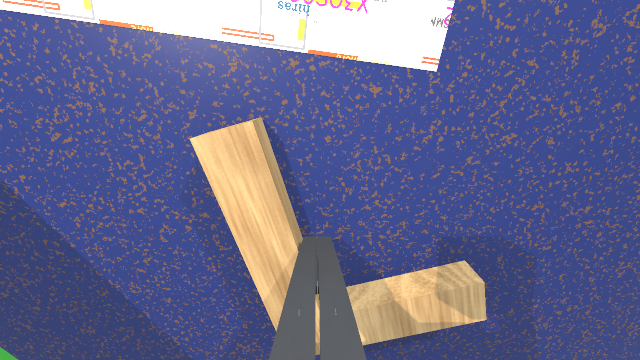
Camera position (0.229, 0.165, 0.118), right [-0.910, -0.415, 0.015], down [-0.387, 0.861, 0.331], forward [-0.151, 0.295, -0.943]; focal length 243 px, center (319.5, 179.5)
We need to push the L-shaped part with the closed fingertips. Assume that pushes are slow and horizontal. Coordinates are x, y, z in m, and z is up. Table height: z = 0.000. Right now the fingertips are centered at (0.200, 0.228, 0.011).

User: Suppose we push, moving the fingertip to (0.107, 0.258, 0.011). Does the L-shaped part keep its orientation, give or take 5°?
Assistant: No.

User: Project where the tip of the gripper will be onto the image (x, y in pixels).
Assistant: (437, 332)

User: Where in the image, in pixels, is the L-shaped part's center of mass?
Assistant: (328, 274)

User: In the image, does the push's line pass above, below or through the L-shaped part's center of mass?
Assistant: Above it
